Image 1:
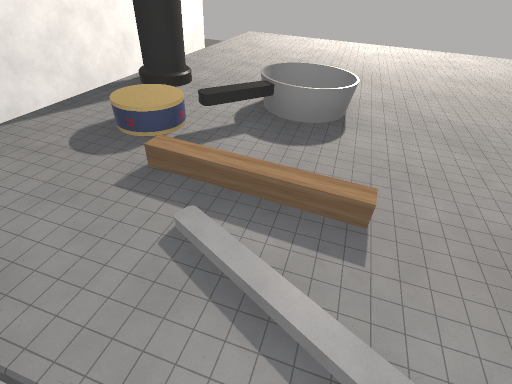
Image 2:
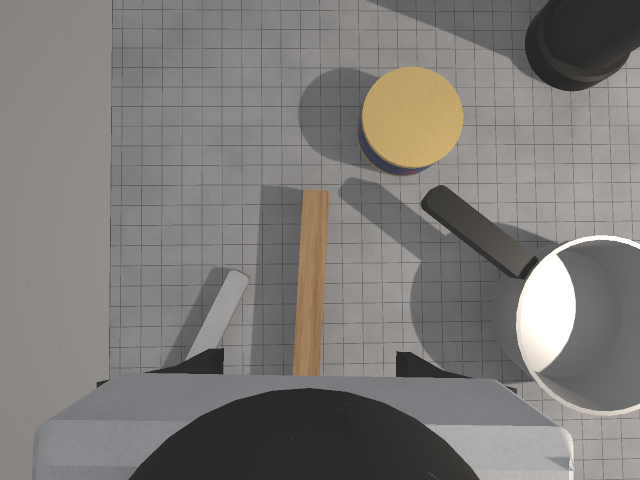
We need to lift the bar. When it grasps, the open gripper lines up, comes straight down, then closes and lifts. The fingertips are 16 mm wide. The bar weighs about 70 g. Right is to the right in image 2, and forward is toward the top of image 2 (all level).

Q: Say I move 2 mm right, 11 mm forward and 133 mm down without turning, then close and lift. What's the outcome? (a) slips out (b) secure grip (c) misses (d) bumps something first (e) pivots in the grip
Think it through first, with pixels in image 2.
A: Open fingertips: (269, 296) and (358, 298)
Their height above the table: 12 mm
Way in: clear.
The fingers overlap it by 12 mm from their tips.
Width at the pads: 23 mm
Once gripped, the pads press on it head-on.
Weight: about 70 g
Center of mass: (309, 310), 12 mm horizontally from the middle of where it's gripped
The pads can hold that.
Answer: b

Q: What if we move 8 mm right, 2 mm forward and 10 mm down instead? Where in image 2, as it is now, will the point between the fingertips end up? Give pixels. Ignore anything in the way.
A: (326, 354)

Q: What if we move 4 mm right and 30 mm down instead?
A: (317, 346)
